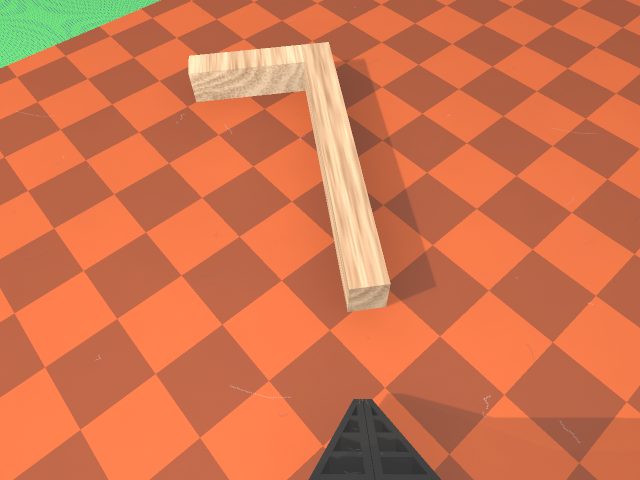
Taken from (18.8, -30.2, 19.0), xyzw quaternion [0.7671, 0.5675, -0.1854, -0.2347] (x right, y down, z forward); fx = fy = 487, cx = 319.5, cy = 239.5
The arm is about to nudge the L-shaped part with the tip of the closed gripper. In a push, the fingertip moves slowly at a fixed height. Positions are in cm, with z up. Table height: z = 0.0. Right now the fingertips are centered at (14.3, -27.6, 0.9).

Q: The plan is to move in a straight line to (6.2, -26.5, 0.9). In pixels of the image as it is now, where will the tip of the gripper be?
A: (326, 230)

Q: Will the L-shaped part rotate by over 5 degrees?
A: No.
